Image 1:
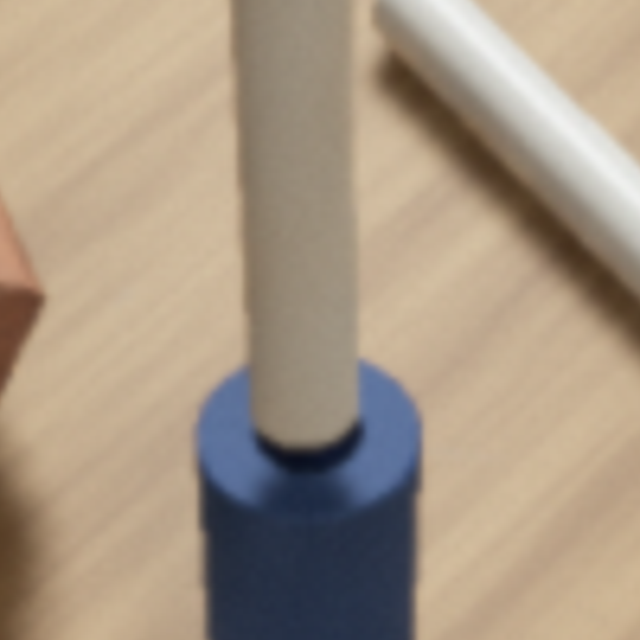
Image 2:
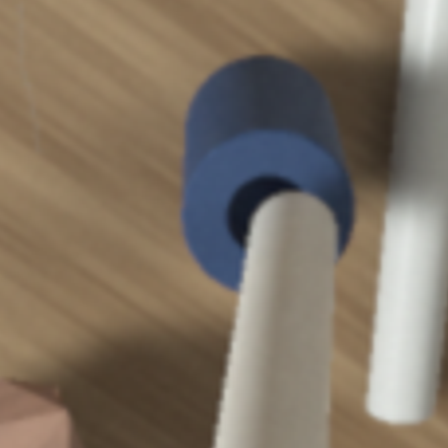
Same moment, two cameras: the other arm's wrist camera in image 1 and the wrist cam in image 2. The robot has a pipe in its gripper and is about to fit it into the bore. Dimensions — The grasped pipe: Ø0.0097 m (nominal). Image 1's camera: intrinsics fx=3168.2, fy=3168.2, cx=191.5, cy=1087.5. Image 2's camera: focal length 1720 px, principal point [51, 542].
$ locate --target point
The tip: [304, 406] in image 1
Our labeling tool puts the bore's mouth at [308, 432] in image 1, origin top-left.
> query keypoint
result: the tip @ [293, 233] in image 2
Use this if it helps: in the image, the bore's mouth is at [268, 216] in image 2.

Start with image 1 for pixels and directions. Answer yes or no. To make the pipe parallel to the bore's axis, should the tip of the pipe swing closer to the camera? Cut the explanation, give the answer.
no

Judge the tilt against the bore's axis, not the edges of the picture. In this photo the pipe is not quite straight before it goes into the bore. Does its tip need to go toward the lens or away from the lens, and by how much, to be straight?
Away from the lens, 4.6°

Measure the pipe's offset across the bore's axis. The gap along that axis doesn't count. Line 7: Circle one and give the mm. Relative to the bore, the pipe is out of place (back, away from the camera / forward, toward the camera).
Forward, toward the camera, 3 mm

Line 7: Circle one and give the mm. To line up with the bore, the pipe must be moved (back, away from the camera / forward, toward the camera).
Back, away from the camera, 3 mm
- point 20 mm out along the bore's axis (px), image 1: [306, 272]
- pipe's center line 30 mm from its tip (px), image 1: [295, 129]
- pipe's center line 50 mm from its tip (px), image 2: [274, 416]
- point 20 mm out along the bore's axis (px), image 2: [274, 271]
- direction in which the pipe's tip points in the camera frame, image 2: [0.16, -0.49, 0.86]
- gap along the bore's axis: 6 mm
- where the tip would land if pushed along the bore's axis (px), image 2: [291, 216]
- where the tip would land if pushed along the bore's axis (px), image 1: [304, 454]

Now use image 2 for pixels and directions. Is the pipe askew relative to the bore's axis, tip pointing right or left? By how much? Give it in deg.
right, 4.6°

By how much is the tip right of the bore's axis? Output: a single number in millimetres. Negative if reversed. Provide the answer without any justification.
3

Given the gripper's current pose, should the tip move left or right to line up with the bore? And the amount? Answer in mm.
left, 3 mm
